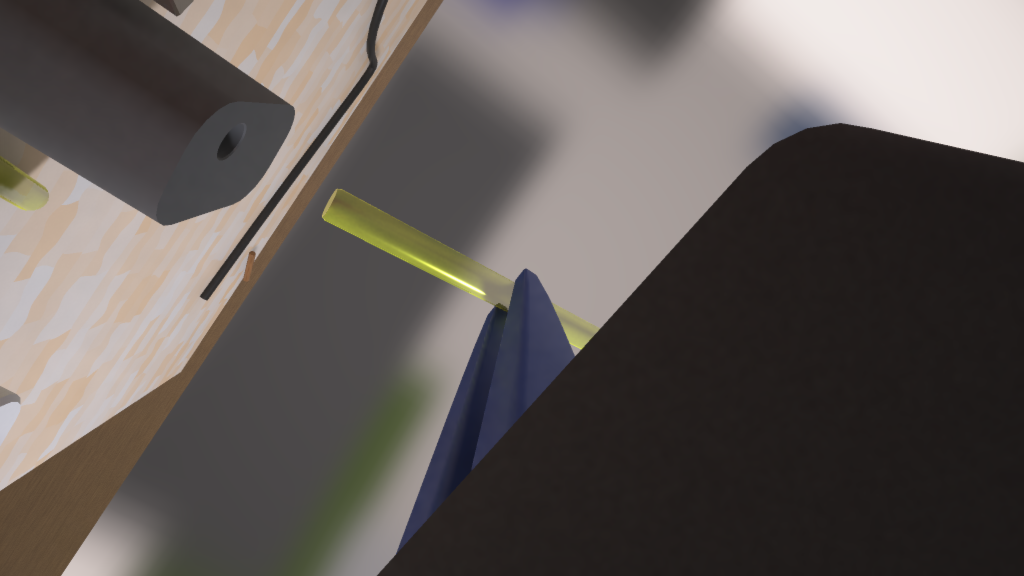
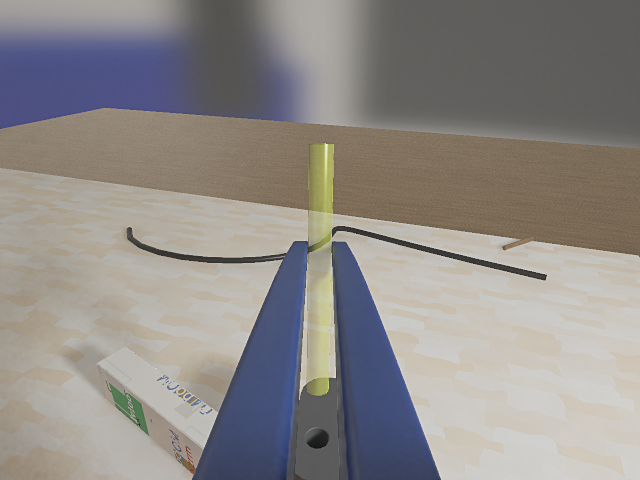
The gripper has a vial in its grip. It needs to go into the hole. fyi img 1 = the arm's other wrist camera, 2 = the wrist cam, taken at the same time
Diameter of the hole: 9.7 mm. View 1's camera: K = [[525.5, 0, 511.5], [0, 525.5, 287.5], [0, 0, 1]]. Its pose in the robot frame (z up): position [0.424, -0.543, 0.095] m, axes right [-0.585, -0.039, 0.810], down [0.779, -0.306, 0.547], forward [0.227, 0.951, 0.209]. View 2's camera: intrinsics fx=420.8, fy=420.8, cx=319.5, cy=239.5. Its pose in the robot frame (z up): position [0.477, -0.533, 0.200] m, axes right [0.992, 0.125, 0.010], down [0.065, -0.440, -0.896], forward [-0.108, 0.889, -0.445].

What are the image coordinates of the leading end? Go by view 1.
[329, 202]
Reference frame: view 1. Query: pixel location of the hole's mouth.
[232, 141]
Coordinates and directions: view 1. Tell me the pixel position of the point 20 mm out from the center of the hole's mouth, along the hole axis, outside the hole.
[309, 192]
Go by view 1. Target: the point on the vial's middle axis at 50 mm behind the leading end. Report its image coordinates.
[493, 288]
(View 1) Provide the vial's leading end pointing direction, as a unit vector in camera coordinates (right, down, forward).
[-0.78, -0.42, -0.46]
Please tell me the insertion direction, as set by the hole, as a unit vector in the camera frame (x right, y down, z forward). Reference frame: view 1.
[-0.81, -0.55, -0.21]
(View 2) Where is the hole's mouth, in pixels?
[317, 437]
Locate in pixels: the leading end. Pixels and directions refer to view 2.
[317, 390]
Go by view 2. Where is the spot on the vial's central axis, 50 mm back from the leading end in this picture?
[319, 265]
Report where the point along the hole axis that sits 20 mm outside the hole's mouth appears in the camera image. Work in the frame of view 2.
[317, 402]
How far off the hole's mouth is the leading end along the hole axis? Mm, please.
24.9 mm
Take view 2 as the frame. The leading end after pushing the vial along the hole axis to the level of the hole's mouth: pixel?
[317, 434]
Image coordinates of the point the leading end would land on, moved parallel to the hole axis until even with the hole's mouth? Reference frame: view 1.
[235, 141]
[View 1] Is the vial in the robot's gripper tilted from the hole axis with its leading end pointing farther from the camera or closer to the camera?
Closer
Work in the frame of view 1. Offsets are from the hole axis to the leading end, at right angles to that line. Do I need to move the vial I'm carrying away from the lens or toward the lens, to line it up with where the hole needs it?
I need to move it toward the lens.
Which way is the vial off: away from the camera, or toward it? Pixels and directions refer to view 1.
away
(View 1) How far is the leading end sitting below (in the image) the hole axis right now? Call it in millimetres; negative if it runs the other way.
-0.6
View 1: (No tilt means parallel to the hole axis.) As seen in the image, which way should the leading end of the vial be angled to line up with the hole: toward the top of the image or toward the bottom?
top
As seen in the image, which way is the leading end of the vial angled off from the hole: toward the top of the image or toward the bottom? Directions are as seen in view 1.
bottom
